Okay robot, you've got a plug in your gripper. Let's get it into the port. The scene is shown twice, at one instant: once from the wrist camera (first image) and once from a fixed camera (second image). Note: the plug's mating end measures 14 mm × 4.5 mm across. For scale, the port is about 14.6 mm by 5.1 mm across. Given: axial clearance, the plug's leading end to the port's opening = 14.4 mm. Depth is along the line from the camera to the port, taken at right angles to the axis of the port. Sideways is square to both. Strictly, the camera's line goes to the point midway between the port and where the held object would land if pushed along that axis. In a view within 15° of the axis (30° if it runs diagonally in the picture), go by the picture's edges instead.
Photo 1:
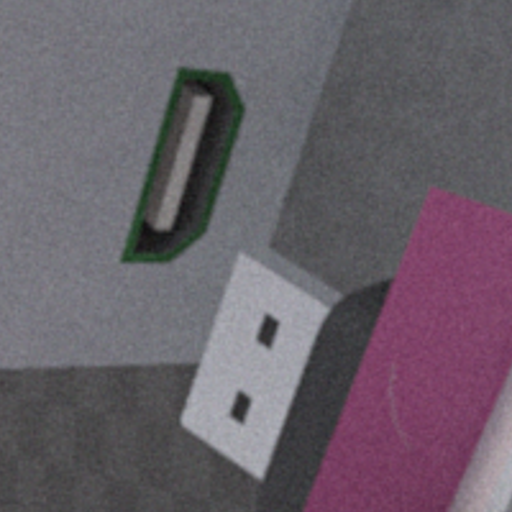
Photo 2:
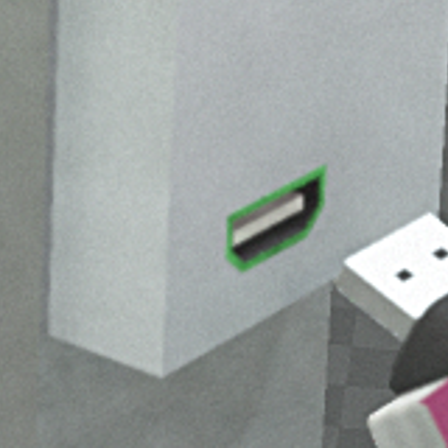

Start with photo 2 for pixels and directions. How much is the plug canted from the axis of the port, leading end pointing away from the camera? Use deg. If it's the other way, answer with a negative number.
-10
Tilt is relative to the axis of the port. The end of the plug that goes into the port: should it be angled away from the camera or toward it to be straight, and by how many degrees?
Away from the camera, 10°
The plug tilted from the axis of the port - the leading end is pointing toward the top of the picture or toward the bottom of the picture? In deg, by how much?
up, 19 degrees
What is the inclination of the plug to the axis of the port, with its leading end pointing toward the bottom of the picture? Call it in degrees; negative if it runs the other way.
-19
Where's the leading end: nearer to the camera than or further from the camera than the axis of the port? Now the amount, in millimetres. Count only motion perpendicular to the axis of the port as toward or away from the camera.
nearer, 5.8 mm
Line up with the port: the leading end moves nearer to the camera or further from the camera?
further
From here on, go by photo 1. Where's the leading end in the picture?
(227, 331)
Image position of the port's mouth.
(187, 169)
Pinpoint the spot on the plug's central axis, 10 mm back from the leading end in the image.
(338, 405)
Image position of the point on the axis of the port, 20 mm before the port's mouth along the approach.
(324, 312)
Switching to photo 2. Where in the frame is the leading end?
(377, 254)
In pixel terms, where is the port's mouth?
(276, 222)
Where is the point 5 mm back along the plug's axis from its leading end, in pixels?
(419, 288)
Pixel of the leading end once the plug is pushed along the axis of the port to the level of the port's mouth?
(246, 210)
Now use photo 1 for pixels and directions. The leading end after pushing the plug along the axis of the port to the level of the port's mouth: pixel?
(136, 227)
